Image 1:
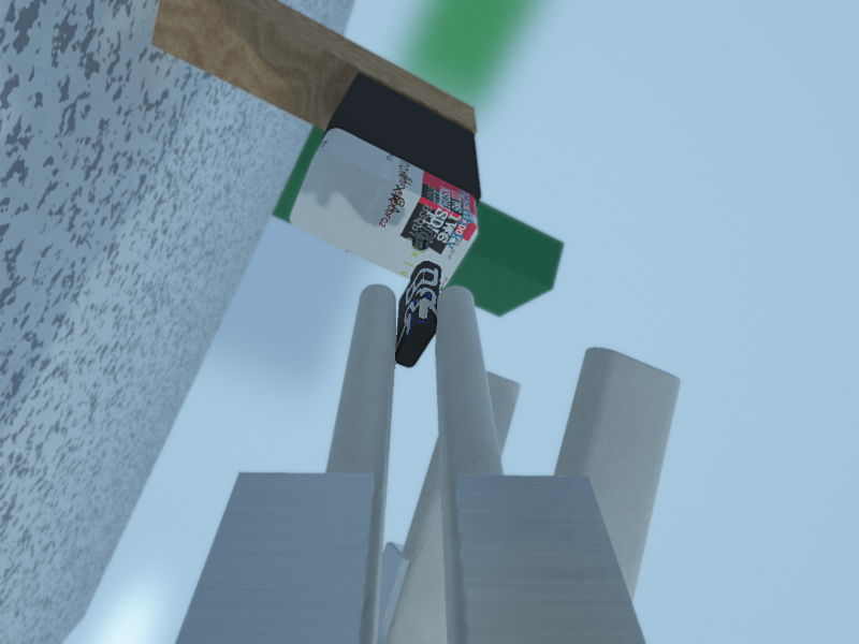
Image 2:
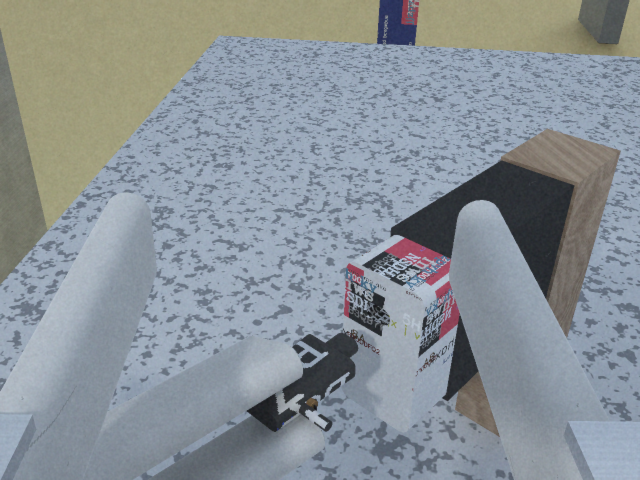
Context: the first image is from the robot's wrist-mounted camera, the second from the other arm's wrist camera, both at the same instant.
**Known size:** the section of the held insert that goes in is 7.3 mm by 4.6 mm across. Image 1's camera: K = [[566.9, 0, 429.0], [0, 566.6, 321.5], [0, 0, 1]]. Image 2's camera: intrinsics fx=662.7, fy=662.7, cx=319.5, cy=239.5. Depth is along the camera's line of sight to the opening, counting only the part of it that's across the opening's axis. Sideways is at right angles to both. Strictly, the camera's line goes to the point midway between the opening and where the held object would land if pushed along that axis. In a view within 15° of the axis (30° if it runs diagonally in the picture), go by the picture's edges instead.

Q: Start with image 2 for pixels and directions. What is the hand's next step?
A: Move the held insert 1.2 mm up in the image and 2.4 mm away from the camera. Then slide it straight in.
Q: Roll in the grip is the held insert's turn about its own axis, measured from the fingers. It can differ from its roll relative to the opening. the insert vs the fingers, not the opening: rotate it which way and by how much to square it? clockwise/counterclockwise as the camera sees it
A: counterclockwise, 25.1°
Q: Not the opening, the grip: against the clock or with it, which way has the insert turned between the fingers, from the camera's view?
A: with
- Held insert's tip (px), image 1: (420,273)
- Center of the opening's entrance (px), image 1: (422,239)
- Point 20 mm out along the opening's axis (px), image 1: (420,273)
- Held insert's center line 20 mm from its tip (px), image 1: (417,314)
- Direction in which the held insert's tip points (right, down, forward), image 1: [0.03, -0.58, 0.81]
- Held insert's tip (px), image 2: (348,342)
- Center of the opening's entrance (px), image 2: (377,315)
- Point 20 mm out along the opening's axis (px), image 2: (329,350)
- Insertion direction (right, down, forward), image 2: [0.67, -0.38, 0.63]
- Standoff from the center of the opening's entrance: 15.4 mm
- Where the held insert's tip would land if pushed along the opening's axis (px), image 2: (384,315)
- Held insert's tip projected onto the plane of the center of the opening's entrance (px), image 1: (422,247)
